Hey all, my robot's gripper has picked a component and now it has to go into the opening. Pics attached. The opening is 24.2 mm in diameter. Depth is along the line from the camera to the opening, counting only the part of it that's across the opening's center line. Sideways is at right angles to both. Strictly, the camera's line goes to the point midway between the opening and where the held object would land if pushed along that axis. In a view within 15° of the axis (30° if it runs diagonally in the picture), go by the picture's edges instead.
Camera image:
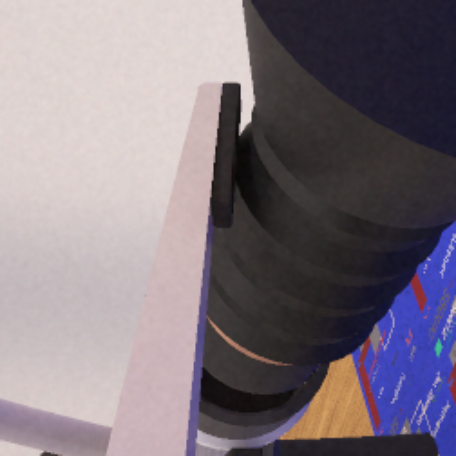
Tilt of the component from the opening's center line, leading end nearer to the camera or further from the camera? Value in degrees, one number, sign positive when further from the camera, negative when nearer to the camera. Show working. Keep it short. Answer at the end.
If it were straight, the component would be seen about 16° from end-on
It's seen about 37° from end-on
Its back end leans 37 - 16 = 21° further from the camera, so its leading end points nearer to the camera
Answer: -21
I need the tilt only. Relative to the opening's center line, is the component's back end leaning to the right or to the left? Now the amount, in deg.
1 deg right
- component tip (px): (252, 333)
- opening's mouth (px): (247, 342)
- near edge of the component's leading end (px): (223, 383)
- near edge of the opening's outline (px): (212, 402)
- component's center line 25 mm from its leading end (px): (305, 245)
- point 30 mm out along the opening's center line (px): (275, 294)
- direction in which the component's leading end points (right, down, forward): [-0.34, 0.75, 0.57]
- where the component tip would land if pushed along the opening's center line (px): (247, 342)
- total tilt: 21 deg
